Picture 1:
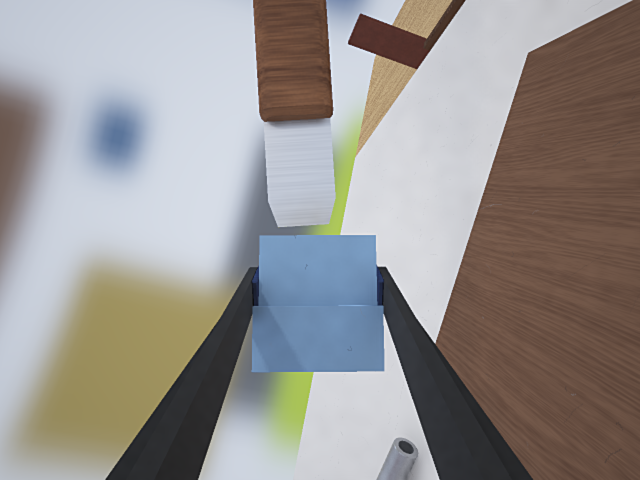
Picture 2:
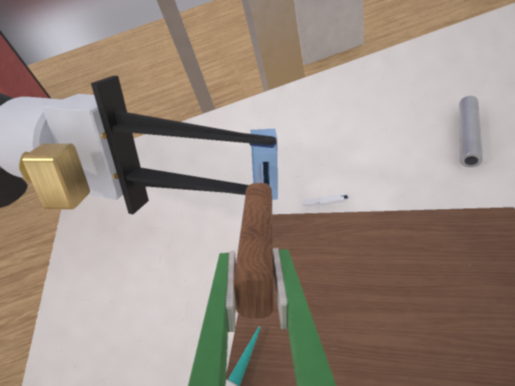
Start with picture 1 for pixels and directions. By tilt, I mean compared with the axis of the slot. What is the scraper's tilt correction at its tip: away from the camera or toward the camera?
The tip needs 4° toward the camera.

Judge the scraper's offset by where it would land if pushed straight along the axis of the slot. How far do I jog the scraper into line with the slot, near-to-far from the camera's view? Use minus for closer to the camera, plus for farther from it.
+3.4 mm

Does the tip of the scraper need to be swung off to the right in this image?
No.

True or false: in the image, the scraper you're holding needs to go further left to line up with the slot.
False
